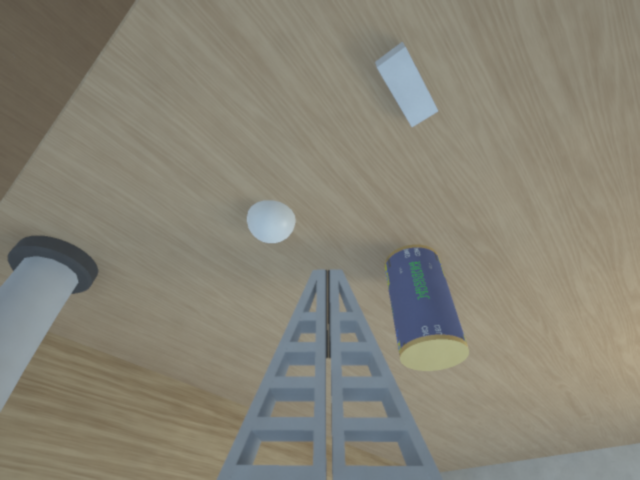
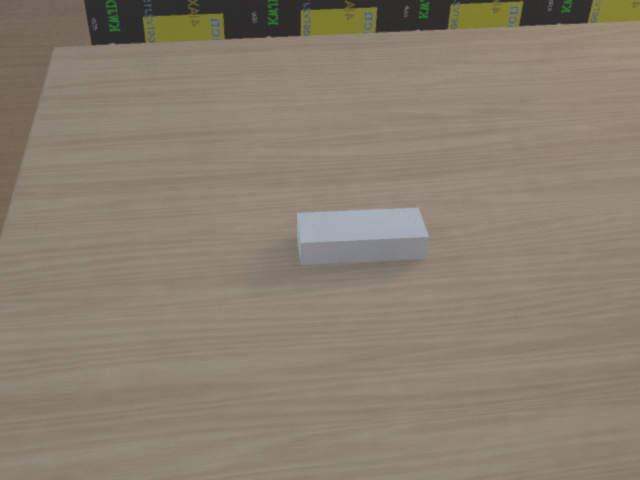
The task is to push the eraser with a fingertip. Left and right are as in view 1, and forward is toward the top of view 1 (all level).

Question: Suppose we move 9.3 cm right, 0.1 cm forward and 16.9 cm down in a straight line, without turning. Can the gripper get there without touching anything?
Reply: Yes
